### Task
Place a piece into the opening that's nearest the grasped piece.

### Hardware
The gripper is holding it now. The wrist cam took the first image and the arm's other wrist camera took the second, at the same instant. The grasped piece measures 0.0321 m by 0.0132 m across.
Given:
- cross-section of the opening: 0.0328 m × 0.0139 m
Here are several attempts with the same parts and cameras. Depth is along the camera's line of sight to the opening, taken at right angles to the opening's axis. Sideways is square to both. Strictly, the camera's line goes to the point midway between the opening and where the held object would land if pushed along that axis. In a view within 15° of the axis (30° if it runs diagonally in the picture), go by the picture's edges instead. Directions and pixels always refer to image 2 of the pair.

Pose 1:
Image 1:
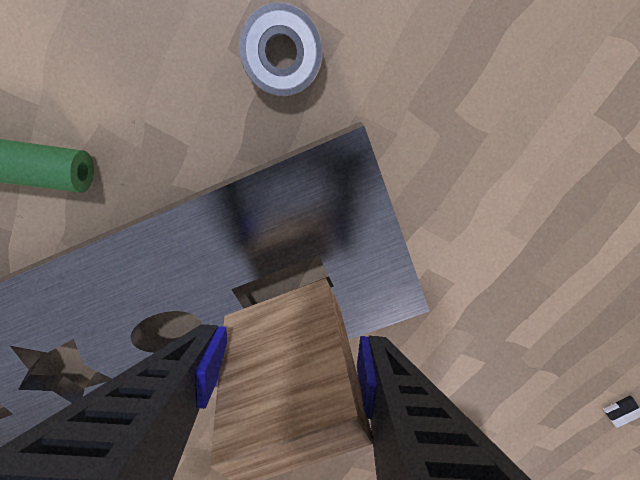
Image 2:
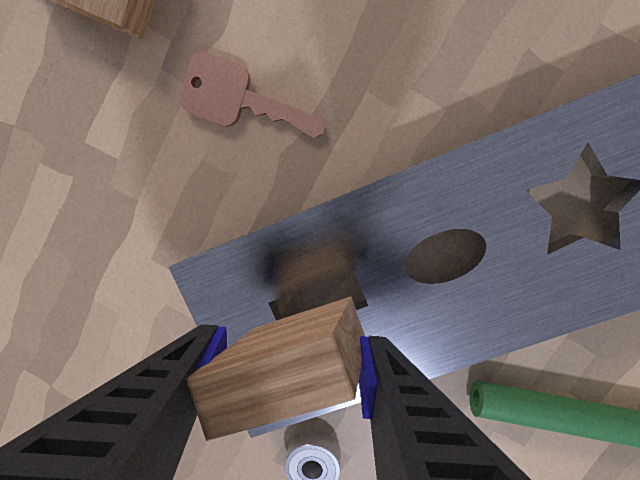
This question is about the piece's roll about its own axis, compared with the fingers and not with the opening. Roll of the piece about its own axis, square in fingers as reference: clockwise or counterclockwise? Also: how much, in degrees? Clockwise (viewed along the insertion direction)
counterclockwise, 24 deg
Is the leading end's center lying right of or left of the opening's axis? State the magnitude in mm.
left, 0.4 mm
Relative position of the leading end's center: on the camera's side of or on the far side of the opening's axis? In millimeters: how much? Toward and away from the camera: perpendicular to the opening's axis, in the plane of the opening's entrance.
far side, 3.3 mm
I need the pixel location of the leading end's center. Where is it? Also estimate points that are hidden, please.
[309, 332]
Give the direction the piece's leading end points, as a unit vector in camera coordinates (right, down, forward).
[0.16, -0.01, 0.99]

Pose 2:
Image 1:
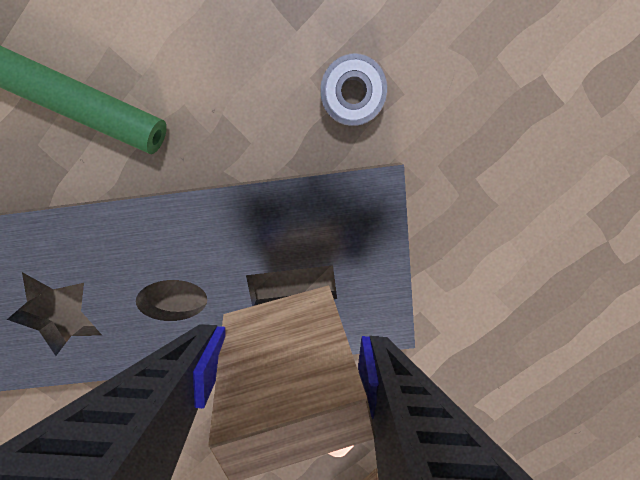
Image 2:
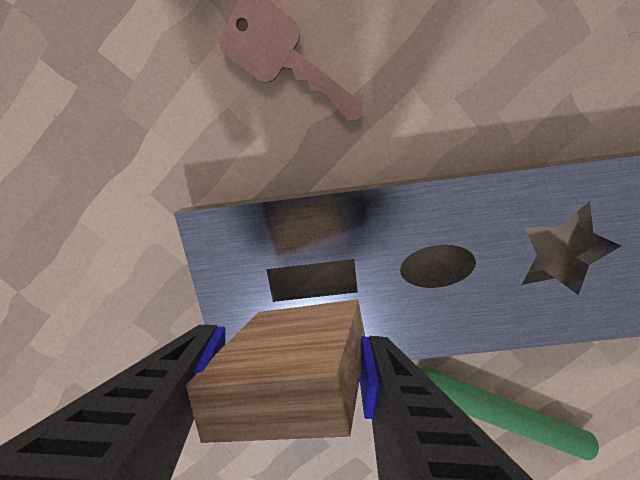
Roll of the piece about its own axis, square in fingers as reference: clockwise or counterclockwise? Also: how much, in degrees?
counterclockwise, 16 deg
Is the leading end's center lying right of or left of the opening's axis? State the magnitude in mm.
right, 0.6 mm
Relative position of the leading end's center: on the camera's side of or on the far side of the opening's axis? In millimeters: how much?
far side, 2.5 mm
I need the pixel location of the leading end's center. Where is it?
[311, 325]
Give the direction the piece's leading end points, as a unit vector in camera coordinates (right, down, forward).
[0.19, -0.17, 0.97]

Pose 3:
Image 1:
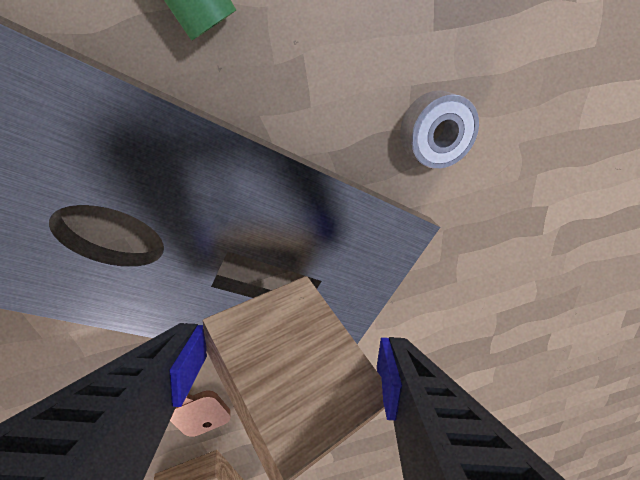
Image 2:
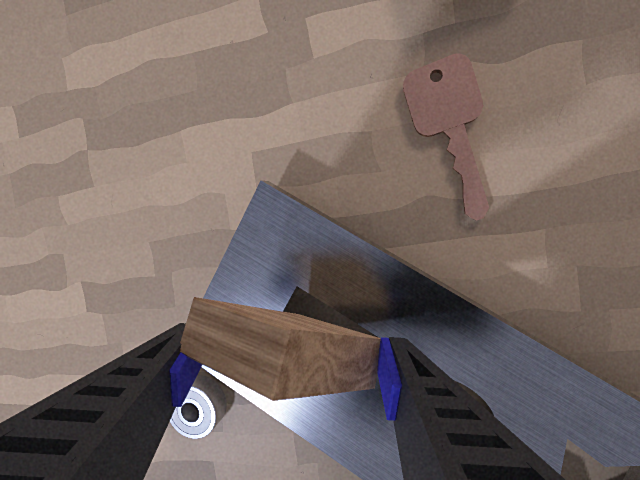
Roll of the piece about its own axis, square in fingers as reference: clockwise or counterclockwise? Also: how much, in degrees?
clockwise, 12 deg
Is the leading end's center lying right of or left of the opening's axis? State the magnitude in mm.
right, 4.5 mm
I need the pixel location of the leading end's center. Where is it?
[333, 347]
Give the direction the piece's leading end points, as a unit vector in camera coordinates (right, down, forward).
[0.57, 0.27, 0.78]

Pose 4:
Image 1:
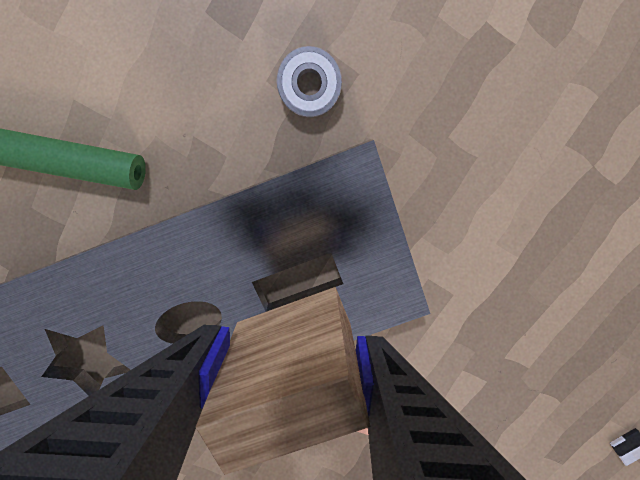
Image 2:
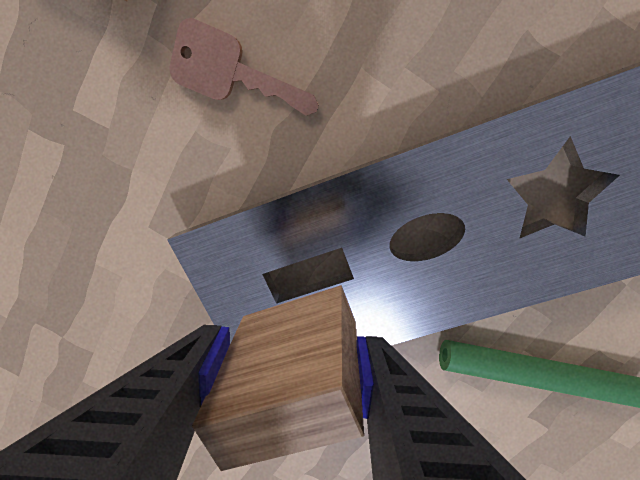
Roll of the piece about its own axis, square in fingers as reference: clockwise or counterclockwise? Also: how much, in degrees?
counterclockwise, 25 deg
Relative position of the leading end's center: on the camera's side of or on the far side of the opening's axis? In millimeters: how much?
camera's side, 0.2 mm
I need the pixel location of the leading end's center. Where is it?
[299, 318]
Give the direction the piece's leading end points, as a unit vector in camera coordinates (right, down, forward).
[0.04, -0.34, 0.94]

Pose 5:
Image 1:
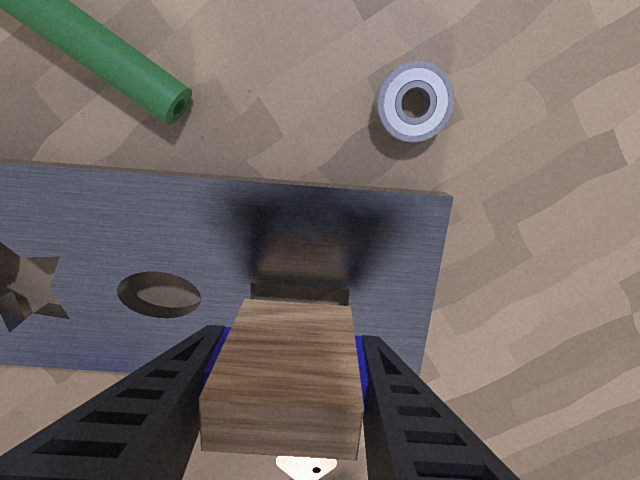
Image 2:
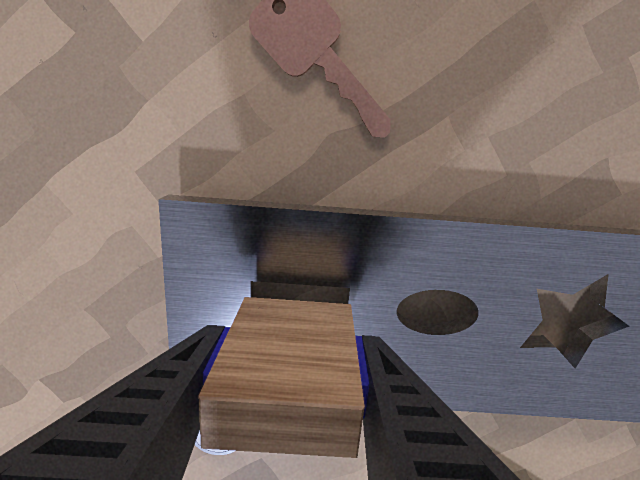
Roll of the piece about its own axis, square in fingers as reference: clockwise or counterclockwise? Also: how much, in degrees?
0 deg
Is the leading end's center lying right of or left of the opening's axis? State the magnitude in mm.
0.0 mm
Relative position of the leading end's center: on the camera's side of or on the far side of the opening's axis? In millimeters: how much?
0.0 mm
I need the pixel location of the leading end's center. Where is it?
[296, 319]
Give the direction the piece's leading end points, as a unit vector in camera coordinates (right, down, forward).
[0.00, -0.31, 0.95]
